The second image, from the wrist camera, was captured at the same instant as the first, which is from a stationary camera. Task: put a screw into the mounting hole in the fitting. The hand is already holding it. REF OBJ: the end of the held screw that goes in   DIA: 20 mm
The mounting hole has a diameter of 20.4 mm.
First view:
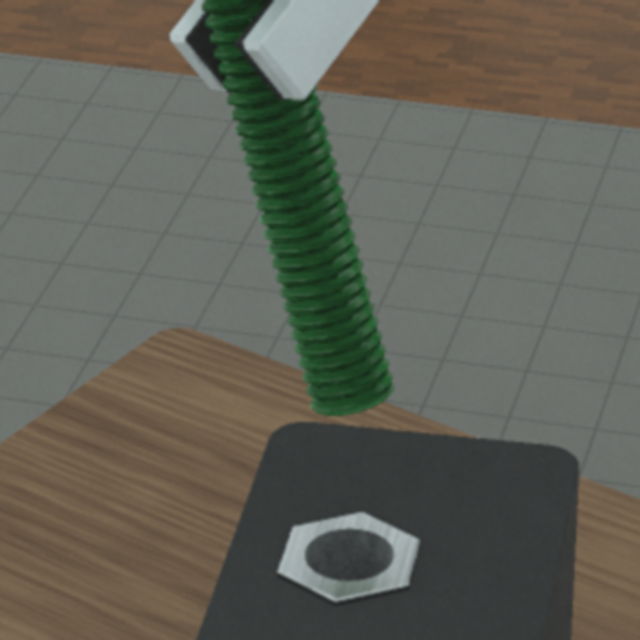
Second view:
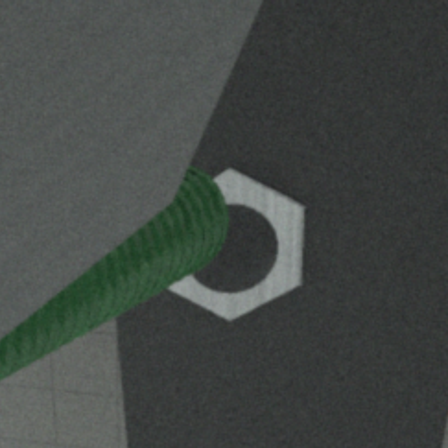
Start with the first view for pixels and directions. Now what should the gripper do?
Tilt the screw's tail end 14 degrees right and 11 degrees toward the camera, pivoting on its tip. Shift the screw 1 mm left and 19 mm toward the camera. Then guide it straight in.
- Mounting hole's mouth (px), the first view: (349, 554)
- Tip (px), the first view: (353, 398)
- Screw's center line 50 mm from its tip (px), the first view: (297, 190)
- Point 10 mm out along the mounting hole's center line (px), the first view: (349, 518)
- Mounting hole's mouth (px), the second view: (229, 250)
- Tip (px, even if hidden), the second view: (181, 218)
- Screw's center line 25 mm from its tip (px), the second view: (106, 255)
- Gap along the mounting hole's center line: 29 mm
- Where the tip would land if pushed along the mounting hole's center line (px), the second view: (218, 162)
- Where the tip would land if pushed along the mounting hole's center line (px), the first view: (354, 506)
